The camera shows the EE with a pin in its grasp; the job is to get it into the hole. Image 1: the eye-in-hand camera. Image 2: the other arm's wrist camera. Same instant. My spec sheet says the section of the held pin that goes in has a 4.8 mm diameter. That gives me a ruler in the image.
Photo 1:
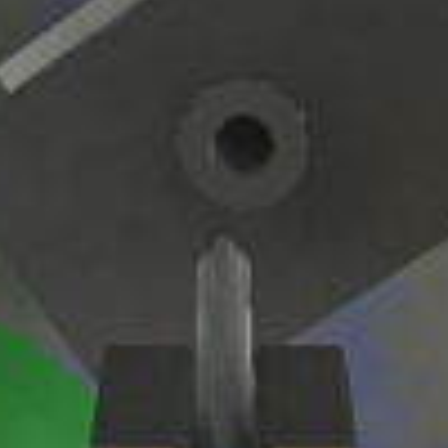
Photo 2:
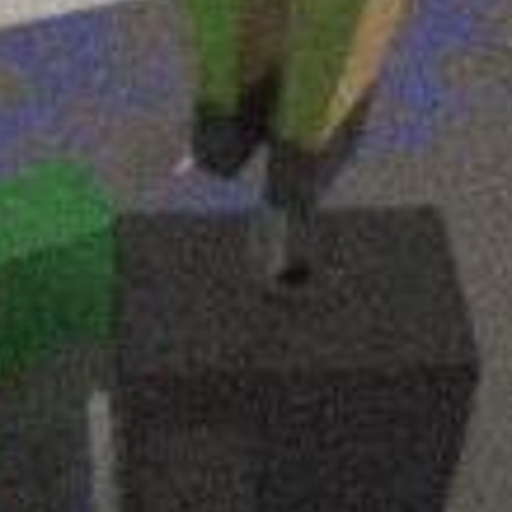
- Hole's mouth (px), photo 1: (242, 145)
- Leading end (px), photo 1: (223, 238)
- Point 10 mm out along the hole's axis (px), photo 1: (233, 167)
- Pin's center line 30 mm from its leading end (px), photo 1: (223, 384)
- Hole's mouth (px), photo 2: (295, 272)
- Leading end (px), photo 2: (259, 291)
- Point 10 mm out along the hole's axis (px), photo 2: (300, 227)
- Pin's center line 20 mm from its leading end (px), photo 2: (271, 216)
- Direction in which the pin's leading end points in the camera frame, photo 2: [-0.02, 0.62, 0.78]
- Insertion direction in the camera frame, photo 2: [-0.02, 0.75, 0.66]
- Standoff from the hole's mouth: 2.2 mm
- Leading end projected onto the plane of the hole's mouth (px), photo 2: (258, 301)
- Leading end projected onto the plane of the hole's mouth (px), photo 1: (226, 233)
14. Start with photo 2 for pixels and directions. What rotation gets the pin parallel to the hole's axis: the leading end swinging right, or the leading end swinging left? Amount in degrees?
Right, 2°
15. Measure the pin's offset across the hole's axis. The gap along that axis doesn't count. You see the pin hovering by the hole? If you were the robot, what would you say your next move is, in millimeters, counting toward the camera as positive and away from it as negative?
-7.8 mm
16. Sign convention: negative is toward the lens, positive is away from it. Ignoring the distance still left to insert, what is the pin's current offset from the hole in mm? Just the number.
-7.8
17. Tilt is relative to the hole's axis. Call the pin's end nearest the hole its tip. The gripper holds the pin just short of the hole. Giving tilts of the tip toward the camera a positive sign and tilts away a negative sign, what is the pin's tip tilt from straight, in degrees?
-10°
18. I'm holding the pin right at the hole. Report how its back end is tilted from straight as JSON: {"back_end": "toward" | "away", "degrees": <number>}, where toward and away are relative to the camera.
{"back_end": "toward", "degrees": 10}
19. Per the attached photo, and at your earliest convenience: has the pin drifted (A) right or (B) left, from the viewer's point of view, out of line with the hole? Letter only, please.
B
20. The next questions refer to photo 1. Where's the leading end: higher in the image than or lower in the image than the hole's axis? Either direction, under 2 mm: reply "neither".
Lower
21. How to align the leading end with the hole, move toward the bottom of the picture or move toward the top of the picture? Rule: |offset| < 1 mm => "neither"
Up
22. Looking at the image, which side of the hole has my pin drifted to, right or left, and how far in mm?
Left, 1.7 mm
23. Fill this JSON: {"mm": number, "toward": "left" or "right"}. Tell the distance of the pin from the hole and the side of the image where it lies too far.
{"mm": 1.7, "toward": "left"}
